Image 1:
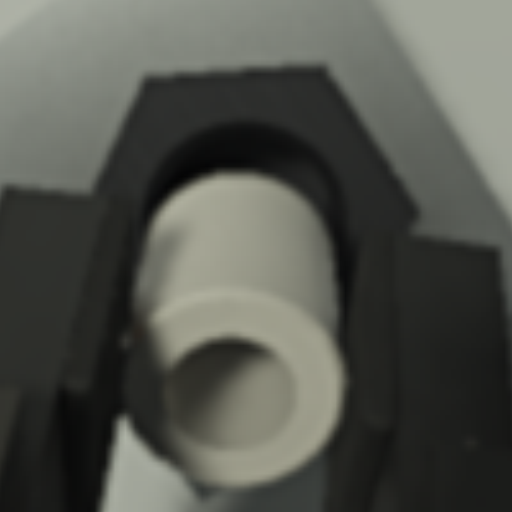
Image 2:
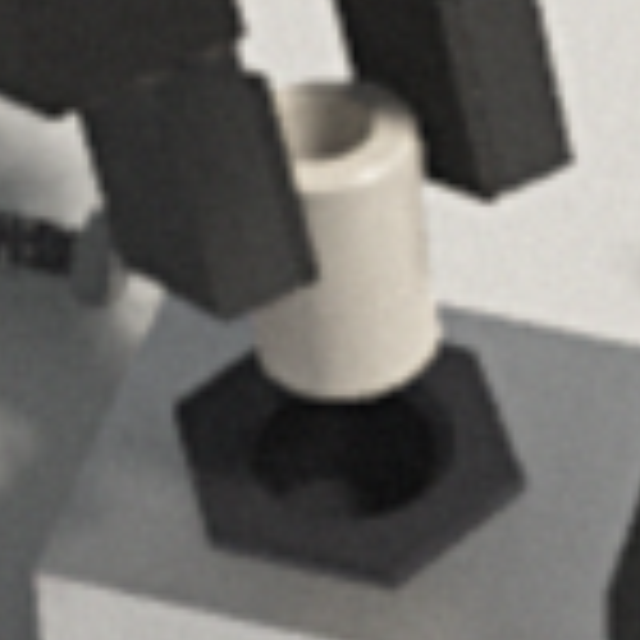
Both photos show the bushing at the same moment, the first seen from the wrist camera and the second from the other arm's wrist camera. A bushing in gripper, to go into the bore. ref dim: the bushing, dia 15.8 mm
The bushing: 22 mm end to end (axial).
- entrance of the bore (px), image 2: (347, 437)
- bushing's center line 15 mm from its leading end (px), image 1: (233, 344)
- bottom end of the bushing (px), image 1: (238, 262)
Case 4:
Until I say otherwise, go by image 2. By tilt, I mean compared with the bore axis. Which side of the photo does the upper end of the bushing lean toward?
The left.
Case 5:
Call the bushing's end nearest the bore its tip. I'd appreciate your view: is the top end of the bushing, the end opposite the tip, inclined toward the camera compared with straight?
No
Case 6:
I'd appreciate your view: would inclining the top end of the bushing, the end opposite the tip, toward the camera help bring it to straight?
Yes
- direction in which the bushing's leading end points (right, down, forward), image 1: [0.01, -0.48, 0.88]
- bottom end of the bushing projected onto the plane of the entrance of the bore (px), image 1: (243, 226)
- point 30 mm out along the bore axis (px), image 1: (230, 321)
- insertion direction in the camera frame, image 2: [0.05, 0.66, 0.75]
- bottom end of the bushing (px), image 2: (347, 337)
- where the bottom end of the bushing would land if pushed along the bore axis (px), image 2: (346, 435)
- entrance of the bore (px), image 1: (244, 223)
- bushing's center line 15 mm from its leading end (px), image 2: (329, 201)
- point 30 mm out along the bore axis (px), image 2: (351, 197)
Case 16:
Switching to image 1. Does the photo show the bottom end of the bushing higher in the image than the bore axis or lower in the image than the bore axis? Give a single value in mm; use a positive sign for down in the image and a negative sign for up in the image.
0.3
